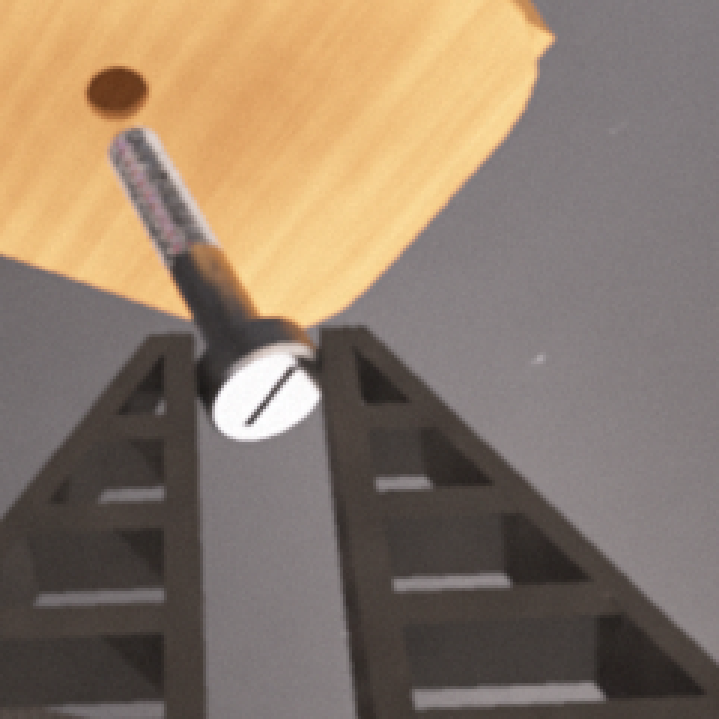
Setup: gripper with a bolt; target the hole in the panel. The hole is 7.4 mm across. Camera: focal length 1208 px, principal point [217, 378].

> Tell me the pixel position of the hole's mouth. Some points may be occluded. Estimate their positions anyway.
[117, 94]
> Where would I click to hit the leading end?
[132, 148]
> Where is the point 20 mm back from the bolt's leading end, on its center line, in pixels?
[196, 264]
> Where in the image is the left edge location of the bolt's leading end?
[107, 156]
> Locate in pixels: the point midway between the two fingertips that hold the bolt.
[256, 349]
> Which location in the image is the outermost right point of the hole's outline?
[149, 87]
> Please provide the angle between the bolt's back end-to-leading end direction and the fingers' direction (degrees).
19
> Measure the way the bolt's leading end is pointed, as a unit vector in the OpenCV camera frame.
[-0.36, -0.69, 0.63]
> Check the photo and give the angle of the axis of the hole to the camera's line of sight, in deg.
34
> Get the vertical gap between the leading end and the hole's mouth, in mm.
11.3
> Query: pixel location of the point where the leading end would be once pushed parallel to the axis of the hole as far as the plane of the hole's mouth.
[120, 88]
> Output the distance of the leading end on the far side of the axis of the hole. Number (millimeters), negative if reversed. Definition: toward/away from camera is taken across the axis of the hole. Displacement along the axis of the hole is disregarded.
-0.6
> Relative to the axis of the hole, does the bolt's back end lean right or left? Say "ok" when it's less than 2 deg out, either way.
right
